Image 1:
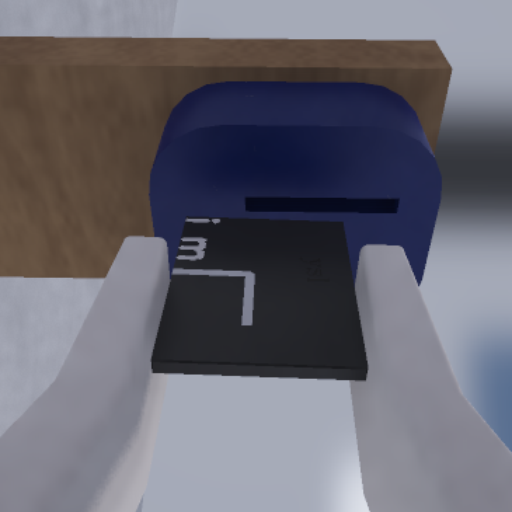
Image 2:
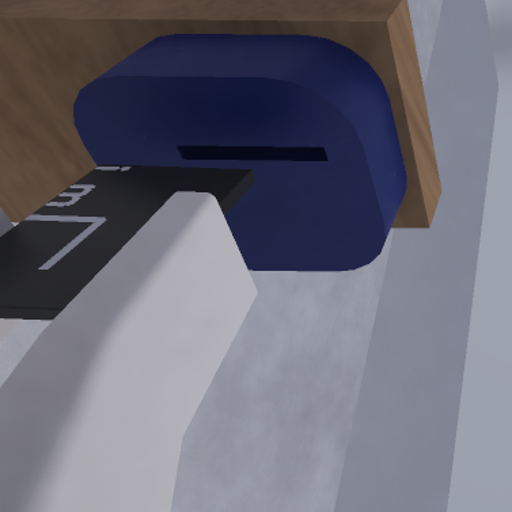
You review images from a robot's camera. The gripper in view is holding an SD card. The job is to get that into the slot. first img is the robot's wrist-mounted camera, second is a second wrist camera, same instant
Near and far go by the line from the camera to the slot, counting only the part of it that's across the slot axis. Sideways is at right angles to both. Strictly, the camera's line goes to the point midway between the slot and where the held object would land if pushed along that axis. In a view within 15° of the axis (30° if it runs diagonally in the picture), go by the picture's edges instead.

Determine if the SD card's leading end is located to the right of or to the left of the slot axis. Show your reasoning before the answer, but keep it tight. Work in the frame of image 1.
Leading end at x=264, y=224, slot at x=321, y=205
Gap along the axis ≈ 5.7 mm
Pushed straight in, it lands at x=264, y=203
Its miss has a component of 56.6 px left
Scale that way ≈ 6.21 px/mm
Offset = 56.6 / 6.21 = 9.1 mm
Final answer: left

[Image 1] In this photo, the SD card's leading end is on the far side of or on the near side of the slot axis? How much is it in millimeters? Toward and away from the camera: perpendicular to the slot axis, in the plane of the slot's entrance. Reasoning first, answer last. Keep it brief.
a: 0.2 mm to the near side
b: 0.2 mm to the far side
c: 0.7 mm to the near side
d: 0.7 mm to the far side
Image 1: leading end at x=264, y=224, slot at x=321, y=205
Image 2: leading end at x=179, y=171, slot at x=252, y=153
Let g be the gap along the axis, d the offset away from image 1's camera, and s the offset to the right in image 1
s ≈ -9.1 mm
In image 1 it looks 1.8 mm out along the axis: 0.55 g + 0.83 d + 0.07 s = 1.8
In image 2 it looks -6.4 mm across the axis (right is positive): 0.77 d + 0.64 s = -6.4
Solving: g = 5.6 mm, d = -0.7 mm
Final answer: c

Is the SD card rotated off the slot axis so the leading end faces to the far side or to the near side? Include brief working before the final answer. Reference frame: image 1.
Leading end at x=264, y=224
30 mm back along its center line: x=259, y=359
If it were straight, that would be at x=261, y=372
The difference has a component of 13.3 px to the near side
At about 5.89 px/mm, that's 13.3 / 5.89 = 2.3 mm
Its back end leans asin(2.3 / 30) = 4° that way, so its leading end points to the far side
Final answer: far side

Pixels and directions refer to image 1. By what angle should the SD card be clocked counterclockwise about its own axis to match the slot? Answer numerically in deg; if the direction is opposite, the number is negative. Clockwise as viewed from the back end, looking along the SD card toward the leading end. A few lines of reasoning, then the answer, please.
Across its leading end, its midline runs from x=186, y=221 to x=342, y=227
Matched to the slot, that would run from x=186, y=222 to x=342, y=225
So it's rolled about 1° clockwise
Final answer: 1
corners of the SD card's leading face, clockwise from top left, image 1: x=186, y=215, x=343, y=221, x=341, y=232, x=187, y=227
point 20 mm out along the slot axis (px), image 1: x=330, y=286
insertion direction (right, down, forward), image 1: [0.02, -0.64, 0.77]
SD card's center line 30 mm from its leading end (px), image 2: x=31, y=301
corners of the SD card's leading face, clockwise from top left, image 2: x=101, y=163, x=252, y=168, x=256, y=180, x=107, y=174
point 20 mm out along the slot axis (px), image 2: x=189, y=231
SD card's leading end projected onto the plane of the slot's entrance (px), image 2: x=197, y=152

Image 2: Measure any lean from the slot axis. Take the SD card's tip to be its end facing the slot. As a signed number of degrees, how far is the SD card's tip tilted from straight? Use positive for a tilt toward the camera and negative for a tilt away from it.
-3°
